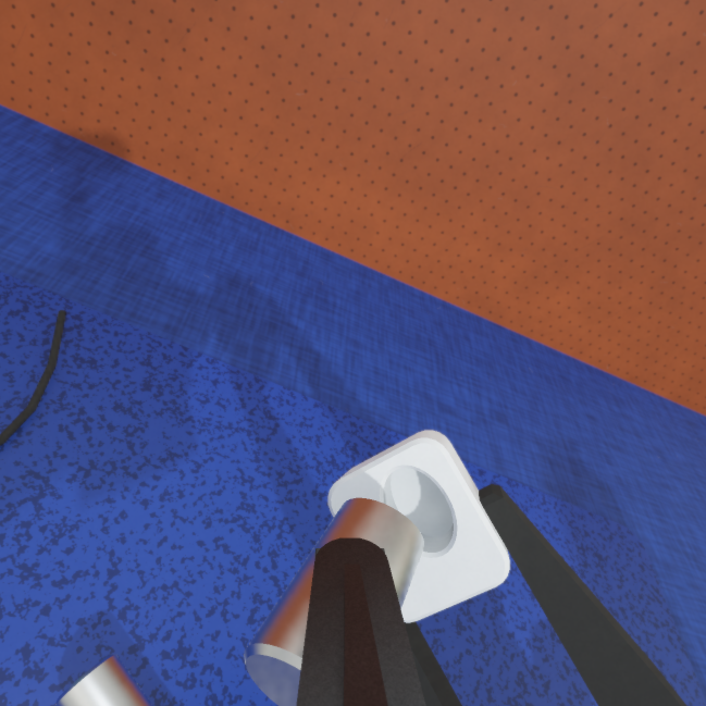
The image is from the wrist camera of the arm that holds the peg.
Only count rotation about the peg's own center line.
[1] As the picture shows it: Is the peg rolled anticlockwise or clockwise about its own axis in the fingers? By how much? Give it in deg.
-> clockwise, 16°
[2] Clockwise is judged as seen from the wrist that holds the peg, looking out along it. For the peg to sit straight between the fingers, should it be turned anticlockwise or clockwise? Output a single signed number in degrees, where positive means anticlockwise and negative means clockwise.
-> +16
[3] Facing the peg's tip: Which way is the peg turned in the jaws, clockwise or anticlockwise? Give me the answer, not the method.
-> anticlockwise
